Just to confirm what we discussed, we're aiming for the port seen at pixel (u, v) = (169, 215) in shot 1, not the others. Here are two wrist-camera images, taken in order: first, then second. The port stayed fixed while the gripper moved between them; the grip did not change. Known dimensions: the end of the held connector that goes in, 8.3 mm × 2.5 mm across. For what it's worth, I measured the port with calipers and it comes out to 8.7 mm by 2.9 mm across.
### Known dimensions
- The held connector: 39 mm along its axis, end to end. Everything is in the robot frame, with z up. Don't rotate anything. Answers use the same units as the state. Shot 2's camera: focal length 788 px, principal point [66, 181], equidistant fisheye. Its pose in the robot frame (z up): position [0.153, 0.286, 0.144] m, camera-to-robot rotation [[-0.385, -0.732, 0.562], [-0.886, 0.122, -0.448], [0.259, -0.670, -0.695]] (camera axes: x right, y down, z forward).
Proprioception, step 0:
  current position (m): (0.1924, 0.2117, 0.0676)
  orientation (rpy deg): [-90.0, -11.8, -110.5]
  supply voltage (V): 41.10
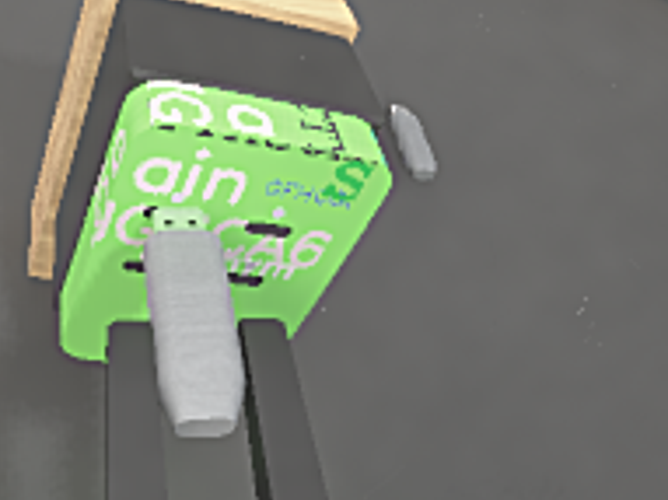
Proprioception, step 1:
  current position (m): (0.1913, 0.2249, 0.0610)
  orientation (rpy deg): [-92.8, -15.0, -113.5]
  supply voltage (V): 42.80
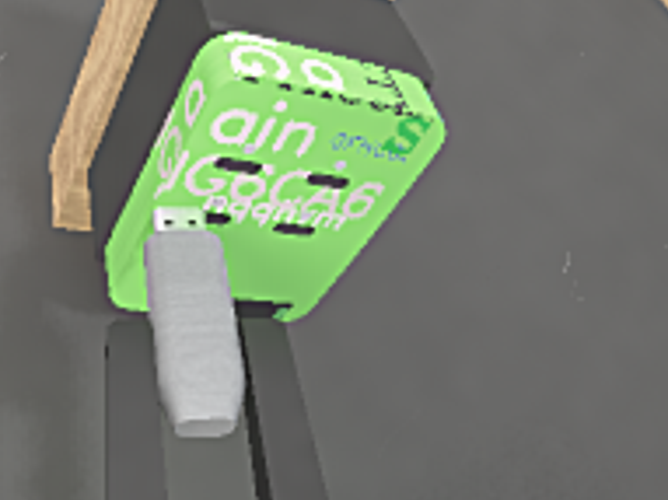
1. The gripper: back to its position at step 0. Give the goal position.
(0.1924, 0.2117, 0.0676)
